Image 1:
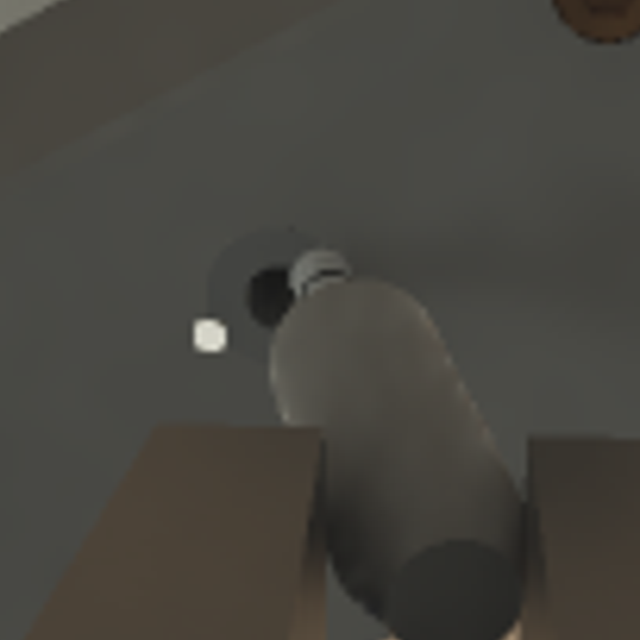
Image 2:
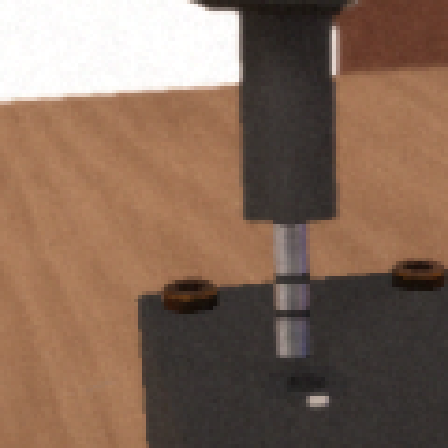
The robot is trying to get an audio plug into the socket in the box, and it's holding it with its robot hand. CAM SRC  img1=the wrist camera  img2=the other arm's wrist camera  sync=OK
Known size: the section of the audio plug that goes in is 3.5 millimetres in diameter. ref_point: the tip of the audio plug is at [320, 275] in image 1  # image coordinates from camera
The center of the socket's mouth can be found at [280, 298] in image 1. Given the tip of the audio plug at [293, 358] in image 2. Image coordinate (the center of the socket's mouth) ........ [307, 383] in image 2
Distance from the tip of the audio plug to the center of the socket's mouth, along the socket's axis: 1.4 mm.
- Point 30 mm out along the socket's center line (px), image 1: [242, 542]
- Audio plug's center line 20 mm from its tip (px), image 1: [373, 403]
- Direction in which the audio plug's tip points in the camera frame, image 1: [-0.25, -0.51, 0.82]
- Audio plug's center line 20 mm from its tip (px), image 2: [288, 155]
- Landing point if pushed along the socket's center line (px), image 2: [293, 371]
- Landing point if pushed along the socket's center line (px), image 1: [321, 265]
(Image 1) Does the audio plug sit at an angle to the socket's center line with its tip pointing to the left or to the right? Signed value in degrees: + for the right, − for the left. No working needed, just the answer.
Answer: -10
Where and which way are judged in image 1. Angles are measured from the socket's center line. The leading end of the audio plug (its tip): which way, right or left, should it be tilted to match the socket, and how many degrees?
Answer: Right, 10°
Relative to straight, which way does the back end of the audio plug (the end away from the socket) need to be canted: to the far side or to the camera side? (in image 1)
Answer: Far side
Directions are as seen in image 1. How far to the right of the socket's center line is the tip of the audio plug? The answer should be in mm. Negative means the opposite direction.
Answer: 2.1
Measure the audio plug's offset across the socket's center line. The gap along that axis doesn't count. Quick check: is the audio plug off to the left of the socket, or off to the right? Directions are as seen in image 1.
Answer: It's off to the right.
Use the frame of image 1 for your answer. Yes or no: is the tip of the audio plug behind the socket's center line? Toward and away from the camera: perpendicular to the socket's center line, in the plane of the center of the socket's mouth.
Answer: No
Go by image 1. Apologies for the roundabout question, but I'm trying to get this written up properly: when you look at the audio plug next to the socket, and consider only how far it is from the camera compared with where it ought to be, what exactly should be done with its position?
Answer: Move it farther from the camera
